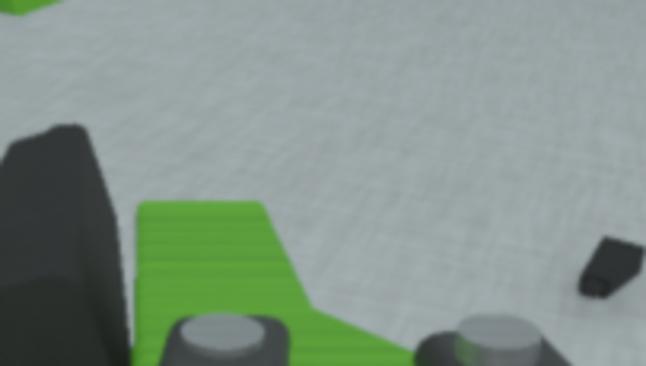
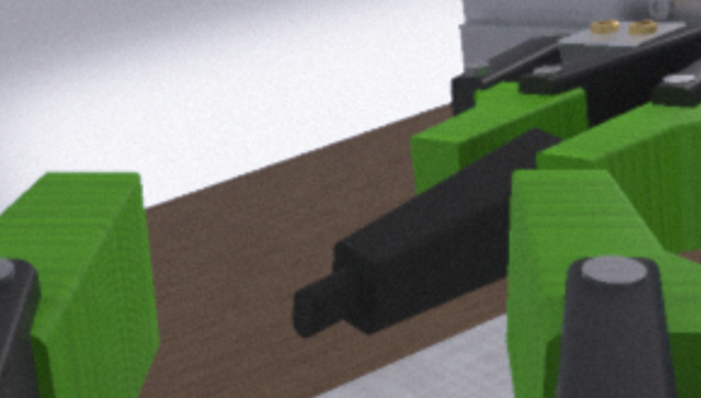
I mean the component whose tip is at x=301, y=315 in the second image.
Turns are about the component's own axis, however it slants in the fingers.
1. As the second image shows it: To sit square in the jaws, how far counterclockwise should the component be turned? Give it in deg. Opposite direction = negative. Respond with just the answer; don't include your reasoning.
17

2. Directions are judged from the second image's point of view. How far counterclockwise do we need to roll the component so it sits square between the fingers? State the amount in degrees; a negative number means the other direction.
17

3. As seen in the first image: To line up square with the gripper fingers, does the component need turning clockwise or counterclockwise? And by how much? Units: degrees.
Clockwise, 17°

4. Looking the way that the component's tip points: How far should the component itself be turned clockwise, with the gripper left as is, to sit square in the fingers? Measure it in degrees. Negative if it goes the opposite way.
17
